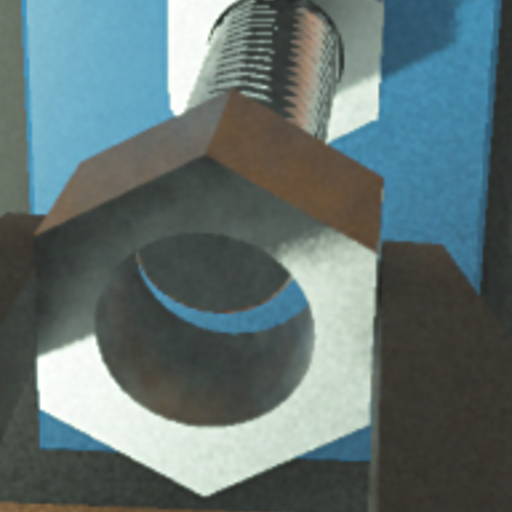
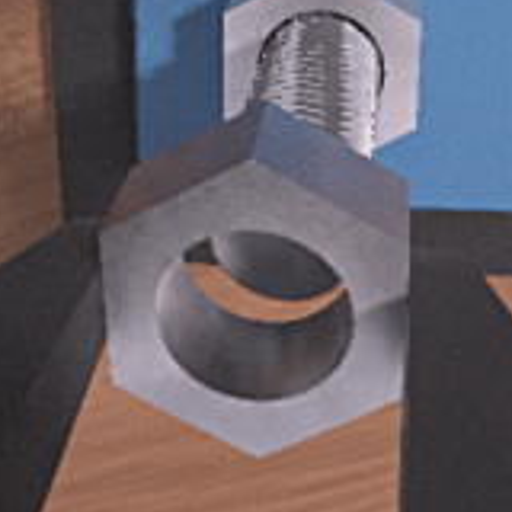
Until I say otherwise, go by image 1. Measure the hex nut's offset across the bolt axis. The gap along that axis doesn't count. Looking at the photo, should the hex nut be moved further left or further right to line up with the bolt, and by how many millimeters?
Further left, 1.4 mm
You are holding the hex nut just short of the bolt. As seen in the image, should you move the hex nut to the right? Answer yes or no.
No
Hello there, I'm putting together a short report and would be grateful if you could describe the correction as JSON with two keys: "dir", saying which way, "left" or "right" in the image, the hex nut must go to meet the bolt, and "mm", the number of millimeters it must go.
{"dir": "left", "mm": 1.4}
